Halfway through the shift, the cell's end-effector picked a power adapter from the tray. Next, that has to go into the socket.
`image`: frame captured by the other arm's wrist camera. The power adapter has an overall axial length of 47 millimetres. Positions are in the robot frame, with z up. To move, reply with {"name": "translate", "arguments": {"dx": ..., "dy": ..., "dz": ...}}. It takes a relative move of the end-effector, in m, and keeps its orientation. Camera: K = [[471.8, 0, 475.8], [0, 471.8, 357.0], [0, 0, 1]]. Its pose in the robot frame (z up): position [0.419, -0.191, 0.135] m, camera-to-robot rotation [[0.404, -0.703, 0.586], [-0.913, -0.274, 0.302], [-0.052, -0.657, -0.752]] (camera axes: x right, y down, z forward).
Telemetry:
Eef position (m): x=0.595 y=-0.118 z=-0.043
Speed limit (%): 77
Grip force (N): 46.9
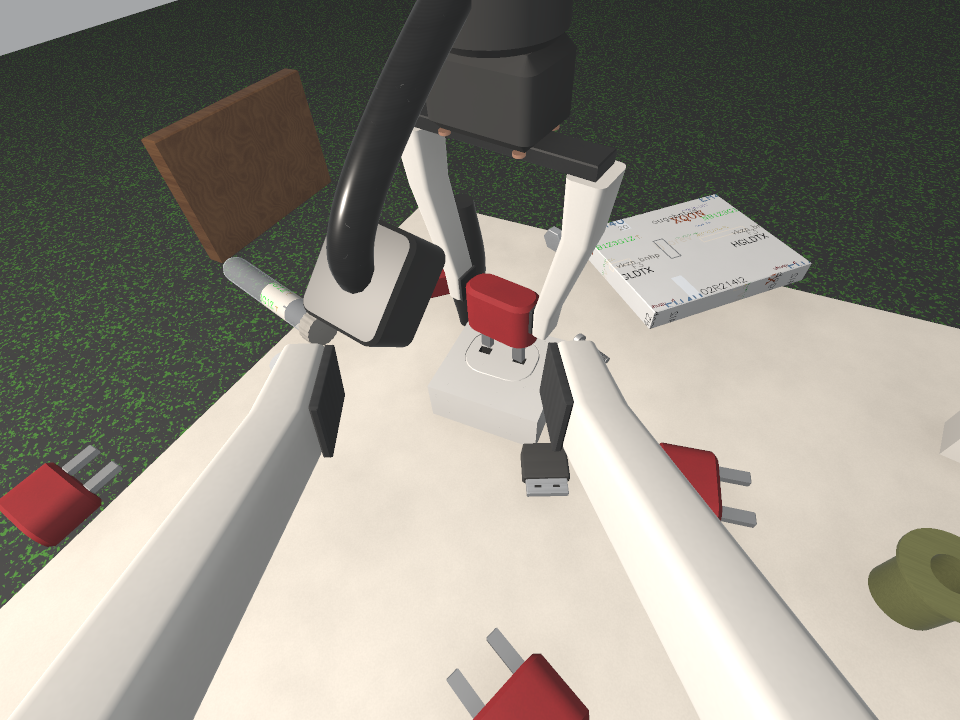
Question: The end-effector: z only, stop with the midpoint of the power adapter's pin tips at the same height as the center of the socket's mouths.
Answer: {"name": "translate", "arguments": {"dx": 0.000, "dy": 0.000, "dz": -0.003}}
